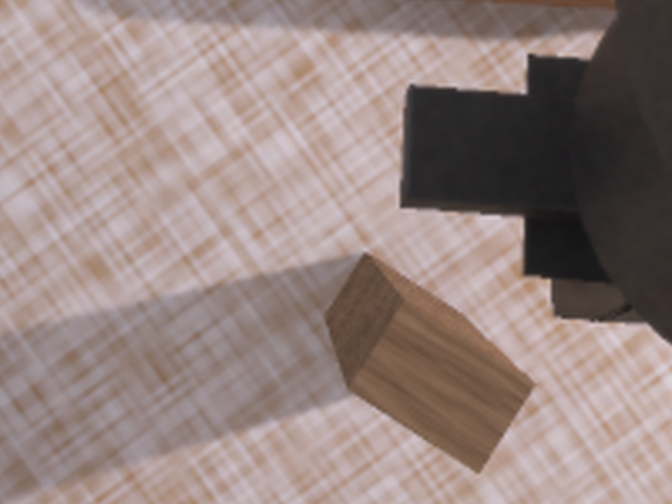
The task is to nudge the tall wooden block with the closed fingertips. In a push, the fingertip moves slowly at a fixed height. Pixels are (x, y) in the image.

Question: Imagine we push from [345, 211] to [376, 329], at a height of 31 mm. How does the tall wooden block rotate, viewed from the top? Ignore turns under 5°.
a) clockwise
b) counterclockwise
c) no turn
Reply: b
